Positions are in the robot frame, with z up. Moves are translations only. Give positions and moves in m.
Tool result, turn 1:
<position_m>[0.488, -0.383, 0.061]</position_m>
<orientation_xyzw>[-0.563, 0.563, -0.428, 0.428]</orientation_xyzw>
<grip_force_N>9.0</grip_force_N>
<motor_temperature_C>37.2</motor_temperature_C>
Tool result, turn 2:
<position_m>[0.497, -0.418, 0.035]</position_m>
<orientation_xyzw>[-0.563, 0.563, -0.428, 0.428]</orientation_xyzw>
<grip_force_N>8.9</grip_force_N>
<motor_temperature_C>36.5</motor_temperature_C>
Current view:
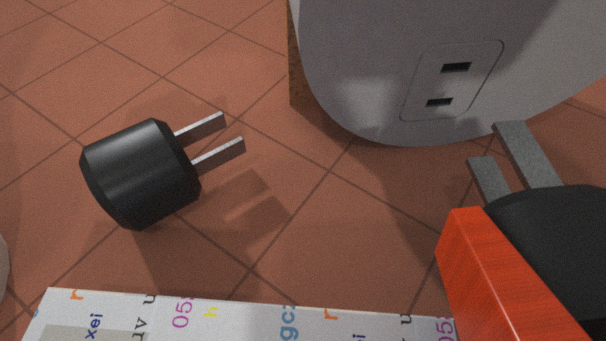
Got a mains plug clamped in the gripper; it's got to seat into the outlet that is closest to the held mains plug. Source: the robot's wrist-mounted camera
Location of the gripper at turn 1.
[0.488, -0.383, 0.061]
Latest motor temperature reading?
36.5 C
